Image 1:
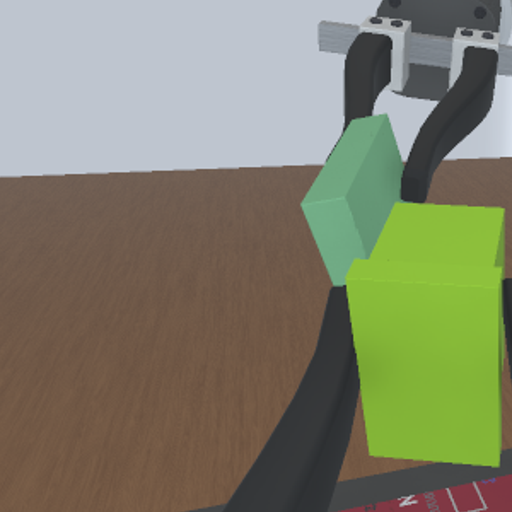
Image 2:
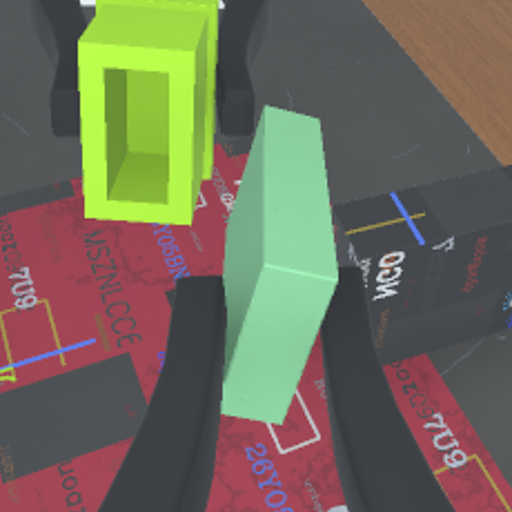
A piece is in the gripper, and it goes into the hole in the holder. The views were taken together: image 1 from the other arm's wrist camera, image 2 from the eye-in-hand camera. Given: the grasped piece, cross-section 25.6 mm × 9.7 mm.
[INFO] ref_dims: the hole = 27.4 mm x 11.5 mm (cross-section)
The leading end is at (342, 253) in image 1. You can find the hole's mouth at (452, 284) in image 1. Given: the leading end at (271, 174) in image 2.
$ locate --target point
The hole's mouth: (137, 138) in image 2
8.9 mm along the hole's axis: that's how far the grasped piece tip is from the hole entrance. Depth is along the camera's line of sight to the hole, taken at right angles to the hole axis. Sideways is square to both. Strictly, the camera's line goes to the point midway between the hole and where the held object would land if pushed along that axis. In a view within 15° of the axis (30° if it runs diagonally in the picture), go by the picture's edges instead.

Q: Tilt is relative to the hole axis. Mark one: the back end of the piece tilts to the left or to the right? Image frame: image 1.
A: left
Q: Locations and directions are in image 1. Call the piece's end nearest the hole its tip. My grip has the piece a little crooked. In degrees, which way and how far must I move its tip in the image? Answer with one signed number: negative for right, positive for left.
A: 2.9°
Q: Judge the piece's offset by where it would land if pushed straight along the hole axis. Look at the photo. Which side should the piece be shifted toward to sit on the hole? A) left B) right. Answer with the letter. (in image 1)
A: B
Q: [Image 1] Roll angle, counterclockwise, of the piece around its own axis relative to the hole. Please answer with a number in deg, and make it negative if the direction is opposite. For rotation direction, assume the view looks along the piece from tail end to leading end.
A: -12.2
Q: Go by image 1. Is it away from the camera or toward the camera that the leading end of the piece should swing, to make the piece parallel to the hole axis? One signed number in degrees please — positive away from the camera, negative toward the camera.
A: 1.4
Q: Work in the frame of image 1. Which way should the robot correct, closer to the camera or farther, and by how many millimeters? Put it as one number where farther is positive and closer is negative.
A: -10 mm
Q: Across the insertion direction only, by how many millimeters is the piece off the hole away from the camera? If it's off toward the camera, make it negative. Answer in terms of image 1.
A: +10 mm
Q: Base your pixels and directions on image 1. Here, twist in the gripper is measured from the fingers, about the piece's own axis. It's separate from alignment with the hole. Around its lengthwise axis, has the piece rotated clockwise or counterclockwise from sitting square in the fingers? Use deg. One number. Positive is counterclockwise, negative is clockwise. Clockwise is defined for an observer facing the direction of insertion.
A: -19.3
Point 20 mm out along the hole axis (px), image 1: (467, 230)
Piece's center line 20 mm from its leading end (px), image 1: (363, 205)
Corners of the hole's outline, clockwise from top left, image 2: (103, 67), (169, 72), (168, 204), (107, 200)
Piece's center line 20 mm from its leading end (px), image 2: (272, 239)
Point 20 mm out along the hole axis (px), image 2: (114, 195)
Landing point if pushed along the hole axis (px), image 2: (274, 150)
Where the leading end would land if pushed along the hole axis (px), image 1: (328, 278)
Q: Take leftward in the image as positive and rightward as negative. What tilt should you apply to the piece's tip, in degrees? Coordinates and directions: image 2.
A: -3.2°
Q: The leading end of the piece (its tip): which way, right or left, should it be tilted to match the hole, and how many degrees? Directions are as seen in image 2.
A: Right, 3.2°
